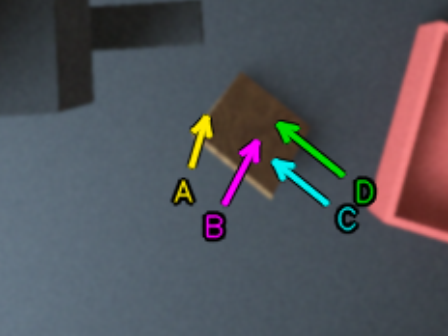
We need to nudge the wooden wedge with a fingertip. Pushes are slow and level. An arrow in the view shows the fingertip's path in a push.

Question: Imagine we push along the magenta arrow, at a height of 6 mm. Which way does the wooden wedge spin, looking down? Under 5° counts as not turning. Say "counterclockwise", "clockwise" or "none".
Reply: counterclockwise
